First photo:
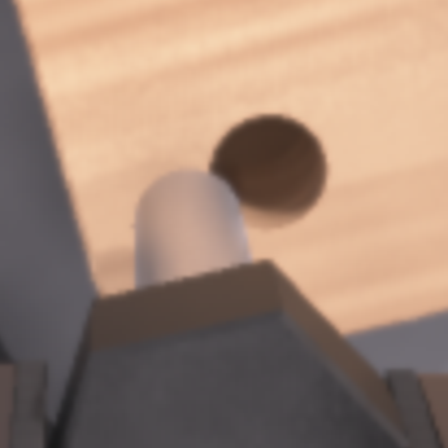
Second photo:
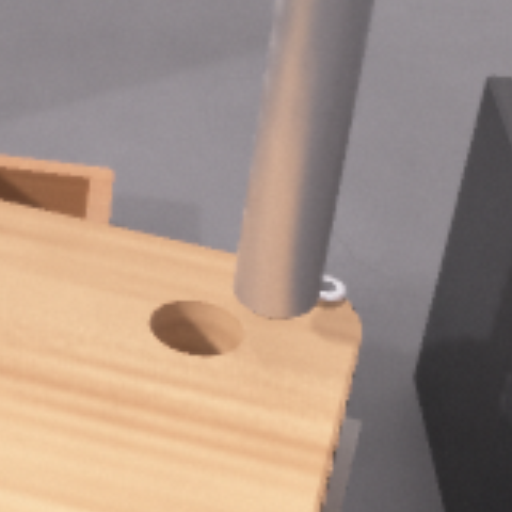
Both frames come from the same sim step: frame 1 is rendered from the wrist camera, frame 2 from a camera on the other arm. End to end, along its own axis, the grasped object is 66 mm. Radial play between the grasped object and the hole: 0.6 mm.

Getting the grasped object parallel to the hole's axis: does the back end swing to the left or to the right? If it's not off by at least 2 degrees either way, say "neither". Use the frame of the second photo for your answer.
neither

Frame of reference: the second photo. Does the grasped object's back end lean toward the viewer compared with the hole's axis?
Yes

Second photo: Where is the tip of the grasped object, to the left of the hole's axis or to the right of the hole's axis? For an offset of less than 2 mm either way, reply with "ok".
Right

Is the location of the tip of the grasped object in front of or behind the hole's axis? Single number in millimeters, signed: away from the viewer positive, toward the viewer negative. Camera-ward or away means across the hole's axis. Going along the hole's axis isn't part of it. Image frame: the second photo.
-0.3
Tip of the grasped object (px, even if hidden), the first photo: (187, 219)
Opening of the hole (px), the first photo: (268, 172)
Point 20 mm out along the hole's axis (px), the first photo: (285, 244)
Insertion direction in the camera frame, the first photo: [0.03, -0.43, 0.90]
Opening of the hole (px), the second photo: (196, 327)
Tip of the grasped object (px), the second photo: (274, 300)
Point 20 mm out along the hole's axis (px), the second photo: (221, 180)
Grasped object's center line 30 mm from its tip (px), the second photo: (312, 76)
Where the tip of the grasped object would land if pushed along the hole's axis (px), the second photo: (266, 342)
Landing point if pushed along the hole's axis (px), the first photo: (184, 198)
